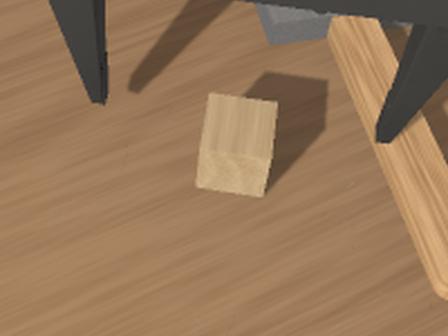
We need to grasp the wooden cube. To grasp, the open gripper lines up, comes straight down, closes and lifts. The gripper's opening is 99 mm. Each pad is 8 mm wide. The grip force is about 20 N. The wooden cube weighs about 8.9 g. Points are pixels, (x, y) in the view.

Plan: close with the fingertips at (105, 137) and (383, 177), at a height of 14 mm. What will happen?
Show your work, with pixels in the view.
Way in: clear.
The fingers overlap it by 11 mm from their tips.
Width at the pads: 23 mm
Once gripped, the pads press on it head-on.
Weight: about 8.9 g
Center of mass: (236, 145), 6 mm horizontally from the middle of where it's gripped
The pads can hold that.
Answer: It's held firmly, and lifts cleanly.
